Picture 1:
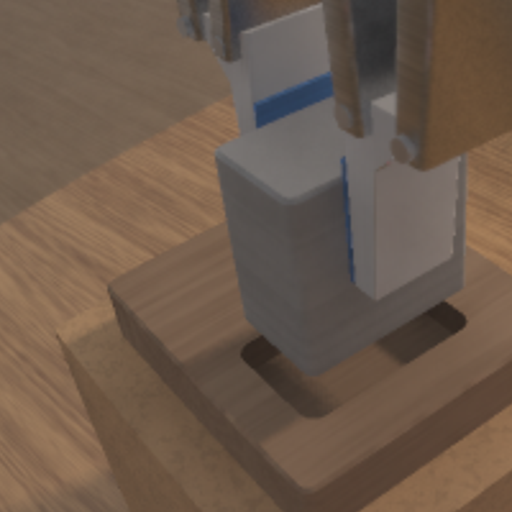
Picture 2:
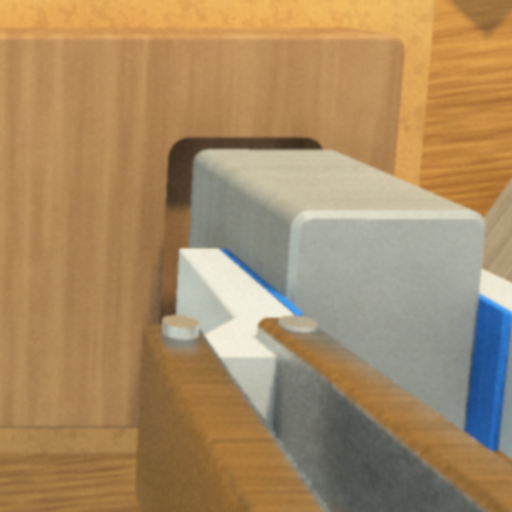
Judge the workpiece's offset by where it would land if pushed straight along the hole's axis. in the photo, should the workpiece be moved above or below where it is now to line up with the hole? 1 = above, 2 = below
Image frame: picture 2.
2

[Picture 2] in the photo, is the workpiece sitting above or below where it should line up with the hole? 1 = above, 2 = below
1

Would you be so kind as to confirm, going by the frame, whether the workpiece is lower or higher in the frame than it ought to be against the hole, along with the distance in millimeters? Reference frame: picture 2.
Higher, 1 mm
